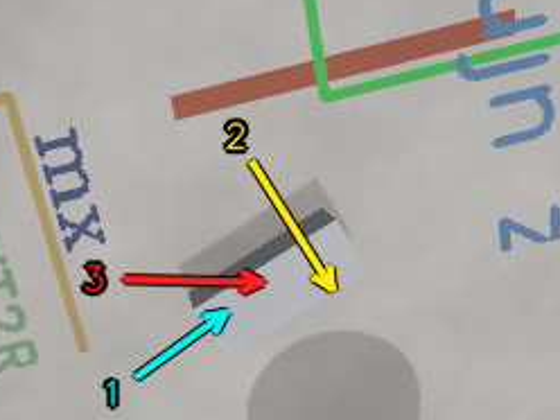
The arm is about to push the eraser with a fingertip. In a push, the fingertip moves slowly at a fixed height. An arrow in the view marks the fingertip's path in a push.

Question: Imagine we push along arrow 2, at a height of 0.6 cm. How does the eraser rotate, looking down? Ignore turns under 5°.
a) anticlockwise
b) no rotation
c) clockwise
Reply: c
